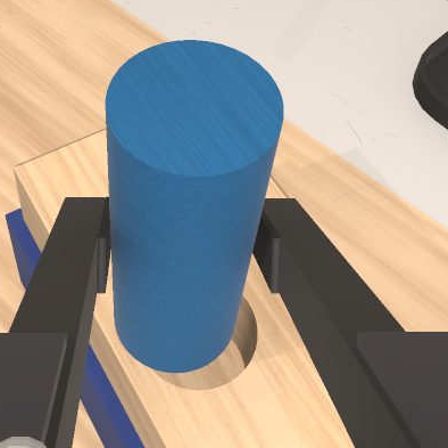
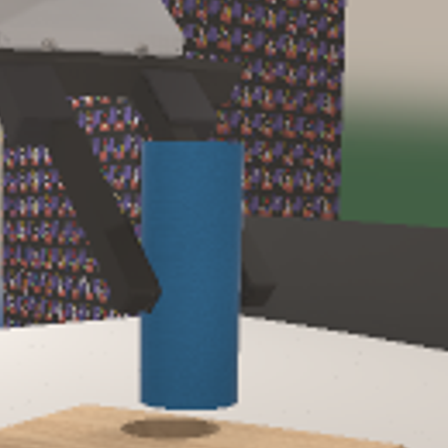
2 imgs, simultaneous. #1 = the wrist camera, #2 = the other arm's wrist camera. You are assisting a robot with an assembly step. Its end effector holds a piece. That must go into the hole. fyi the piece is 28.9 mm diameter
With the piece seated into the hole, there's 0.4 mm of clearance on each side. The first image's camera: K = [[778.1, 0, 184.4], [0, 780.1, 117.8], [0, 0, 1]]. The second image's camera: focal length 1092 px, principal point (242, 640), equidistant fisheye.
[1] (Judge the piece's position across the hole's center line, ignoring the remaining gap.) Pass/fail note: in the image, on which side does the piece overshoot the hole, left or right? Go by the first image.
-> Left
